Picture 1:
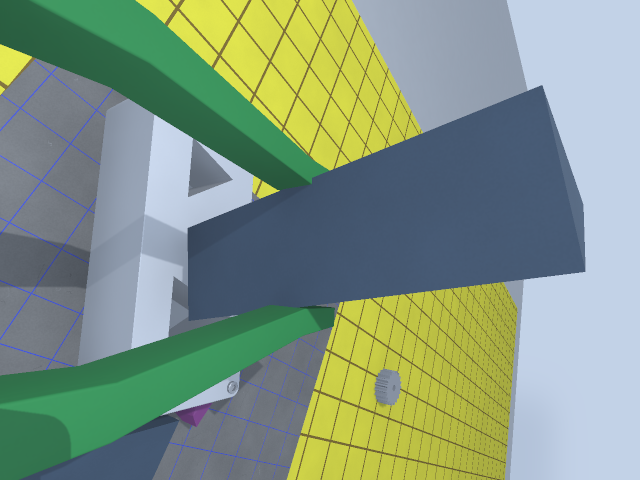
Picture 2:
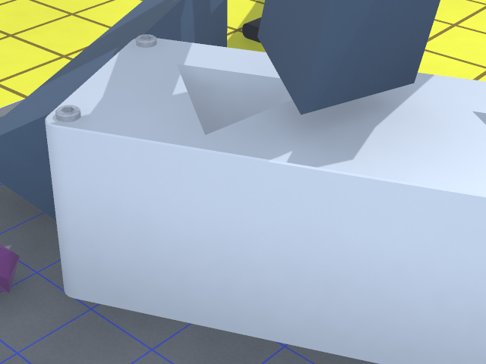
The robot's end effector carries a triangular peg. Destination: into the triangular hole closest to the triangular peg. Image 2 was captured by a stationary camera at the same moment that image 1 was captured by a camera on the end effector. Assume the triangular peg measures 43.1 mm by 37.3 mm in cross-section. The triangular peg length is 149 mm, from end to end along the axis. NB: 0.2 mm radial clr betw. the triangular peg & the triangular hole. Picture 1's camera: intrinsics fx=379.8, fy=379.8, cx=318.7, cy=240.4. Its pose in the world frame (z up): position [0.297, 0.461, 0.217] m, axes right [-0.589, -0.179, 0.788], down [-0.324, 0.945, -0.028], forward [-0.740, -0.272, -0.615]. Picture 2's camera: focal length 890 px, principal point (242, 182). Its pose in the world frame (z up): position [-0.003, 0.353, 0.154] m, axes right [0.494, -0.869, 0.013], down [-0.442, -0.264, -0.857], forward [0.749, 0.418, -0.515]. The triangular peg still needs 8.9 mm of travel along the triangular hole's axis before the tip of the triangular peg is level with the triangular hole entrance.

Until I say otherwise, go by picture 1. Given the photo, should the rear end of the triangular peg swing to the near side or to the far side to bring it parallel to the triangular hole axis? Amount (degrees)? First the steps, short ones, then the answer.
Tip at (211, 274)
50 mm back along its center line: (283, 256)
If it were straight, that would be at (287, 277)
The difference has a component of 4.9 px to the near side
At about 1.72 px/mm, that's 4.9 / 1.72 = 2.8 mm
Its rear end leans asin(2.8 / 50) = 3° that way, so its tip points to the far side
Final answer: 3° to the far side
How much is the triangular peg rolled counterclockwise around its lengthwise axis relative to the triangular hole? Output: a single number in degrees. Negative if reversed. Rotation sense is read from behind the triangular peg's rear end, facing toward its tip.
0
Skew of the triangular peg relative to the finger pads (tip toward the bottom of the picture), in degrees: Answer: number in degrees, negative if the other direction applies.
10
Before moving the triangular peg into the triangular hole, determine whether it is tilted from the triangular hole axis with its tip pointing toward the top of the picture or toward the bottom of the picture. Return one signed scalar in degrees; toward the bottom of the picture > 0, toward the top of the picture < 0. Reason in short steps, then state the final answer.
Tip at (211, 274)
50 mm back along its center line: (283, 256)
If it were straight, that would be at (287, 277)
The difference has a component of 20.1 px toward the top of the picture
At about 2.48 px/mm, that's 20.1 / 2.48 = 8.1 mm
Its rear end leans asin(8.1 / 50) = 9° that way, so its tip points toward the bottom of the picture
Final answer: 9
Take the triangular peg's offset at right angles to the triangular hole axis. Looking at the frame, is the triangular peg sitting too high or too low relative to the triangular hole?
Too high
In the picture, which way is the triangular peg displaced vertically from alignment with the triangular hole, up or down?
Up
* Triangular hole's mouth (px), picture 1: (193, 322)
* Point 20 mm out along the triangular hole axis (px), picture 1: (218, 326)
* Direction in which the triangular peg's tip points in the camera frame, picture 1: [-0.76, 0.20, 0.62]
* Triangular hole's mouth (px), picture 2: (236, 92)
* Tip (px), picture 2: (324, 76)
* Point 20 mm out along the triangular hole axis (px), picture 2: (237, 20)
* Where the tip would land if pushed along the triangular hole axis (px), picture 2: (322, 108)
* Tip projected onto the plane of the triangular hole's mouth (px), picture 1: (200, 273)
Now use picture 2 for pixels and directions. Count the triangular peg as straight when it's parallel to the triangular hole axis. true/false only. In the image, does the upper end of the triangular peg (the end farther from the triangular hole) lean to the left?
false
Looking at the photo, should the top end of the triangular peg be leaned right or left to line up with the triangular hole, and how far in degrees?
Left, 10°
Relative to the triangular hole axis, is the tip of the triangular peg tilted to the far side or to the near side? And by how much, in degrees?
0°
